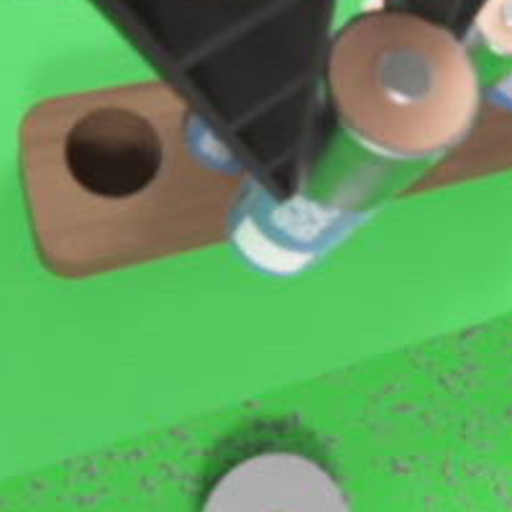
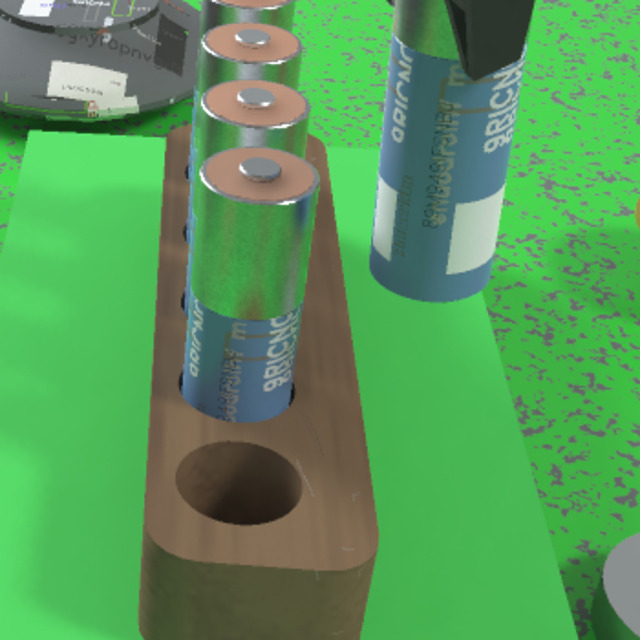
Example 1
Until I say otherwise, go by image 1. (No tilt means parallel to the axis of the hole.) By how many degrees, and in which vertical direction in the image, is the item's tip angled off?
2.8° down
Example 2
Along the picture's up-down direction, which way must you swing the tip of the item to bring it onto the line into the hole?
Upward
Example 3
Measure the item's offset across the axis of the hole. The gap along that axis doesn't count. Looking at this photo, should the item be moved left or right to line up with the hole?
It should be moved left.
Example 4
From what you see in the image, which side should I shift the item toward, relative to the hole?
The left
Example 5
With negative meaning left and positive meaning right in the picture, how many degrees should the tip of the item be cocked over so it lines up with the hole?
-2.5°
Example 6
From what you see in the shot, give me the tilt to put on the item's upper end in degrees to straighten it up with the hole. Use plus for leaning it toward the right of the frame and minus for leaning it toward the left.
2.5°
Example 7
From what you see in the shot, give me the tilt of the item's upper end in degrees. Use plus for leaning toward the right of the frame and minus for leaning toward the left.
-2.5°
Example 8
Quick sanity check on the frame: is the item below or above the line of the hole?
Below
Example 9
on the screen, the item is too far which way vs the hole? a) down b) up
a
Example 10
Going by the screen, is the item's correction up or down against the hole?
The correction is up on the screen.
